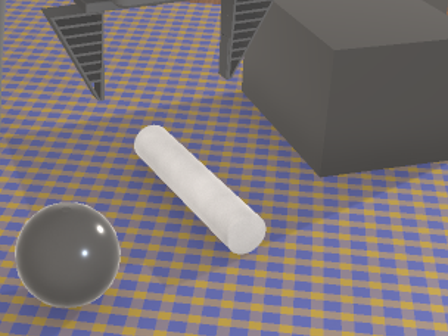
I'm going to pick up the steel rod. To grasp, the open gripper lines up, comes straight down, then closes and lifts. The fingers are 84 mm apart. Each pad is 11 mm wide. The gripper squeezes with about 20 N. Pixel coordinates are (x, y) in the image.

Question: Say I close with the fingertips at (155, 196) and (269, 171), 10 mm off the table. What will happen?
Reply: It's held firmly, and lifts cleanly.
